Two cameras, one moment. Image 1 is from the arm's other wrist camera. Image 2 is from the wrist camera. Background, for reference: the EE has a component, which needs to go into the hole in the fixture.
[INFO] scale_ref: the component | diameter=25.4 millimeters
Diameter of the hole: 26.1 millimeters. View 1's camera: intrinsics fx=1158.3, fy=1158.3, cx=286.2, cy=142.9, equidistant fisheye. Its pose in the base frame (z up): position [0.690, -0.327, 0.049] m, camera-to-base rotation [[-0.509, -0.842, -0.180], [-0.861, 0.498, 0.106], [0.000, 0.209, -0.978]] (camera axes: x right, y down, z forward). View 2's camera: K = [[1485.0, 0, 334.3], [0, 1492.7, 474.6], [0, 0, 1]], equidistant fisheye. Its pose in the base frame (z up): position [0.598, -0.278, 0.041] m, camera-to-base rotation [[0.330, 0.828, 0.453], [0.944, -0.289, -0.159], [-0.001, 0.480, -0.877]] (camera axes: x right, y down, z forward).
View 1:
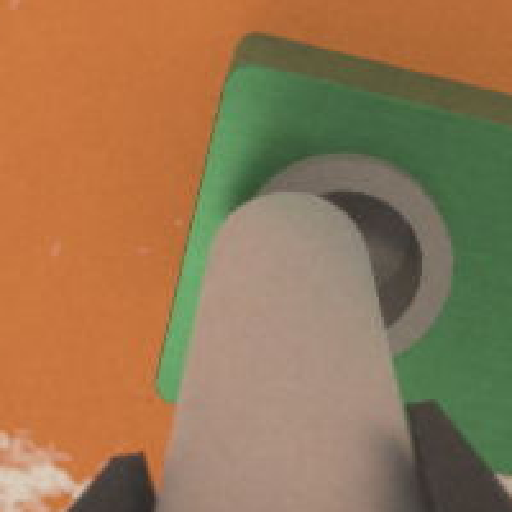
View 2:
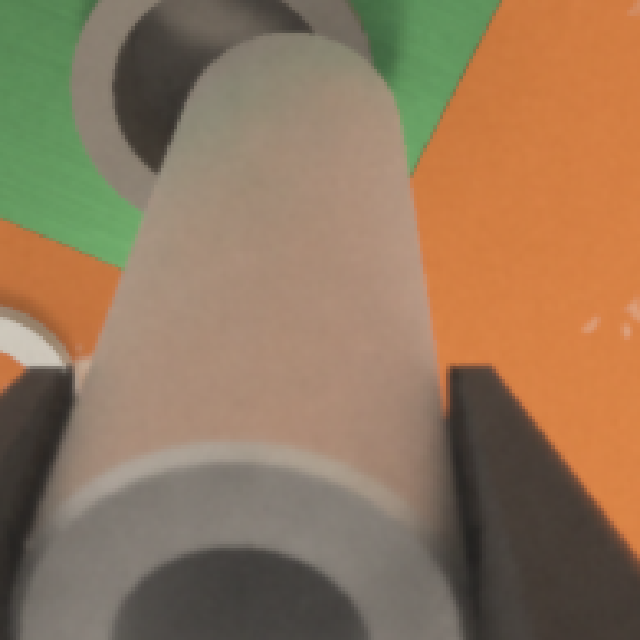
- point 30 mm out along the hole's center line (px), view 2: [199, 165]
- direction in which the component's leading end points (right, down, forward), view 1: [0.00, -0.21, 0.98]
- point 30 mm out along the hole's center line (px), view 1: [353, 335]
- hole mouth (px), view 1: [343, 268]
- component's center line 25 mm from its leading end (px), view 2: [283, 211]
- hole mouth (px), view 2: [221, 91]
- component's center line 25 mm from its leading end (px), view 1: [288, 327]
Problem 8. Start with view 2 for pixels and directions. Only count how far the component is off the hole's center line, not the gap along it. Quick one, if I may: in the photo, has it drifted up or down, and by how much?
Down, 4.0 mm
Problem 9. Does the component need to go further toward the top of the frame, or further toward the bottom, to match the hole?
Further toward the top
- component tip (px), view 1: [288, 269]
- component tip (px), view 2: [290, 141]
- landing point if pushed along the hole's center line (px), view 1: [288, 255]
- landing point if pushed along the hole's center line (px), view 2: [292, 123]
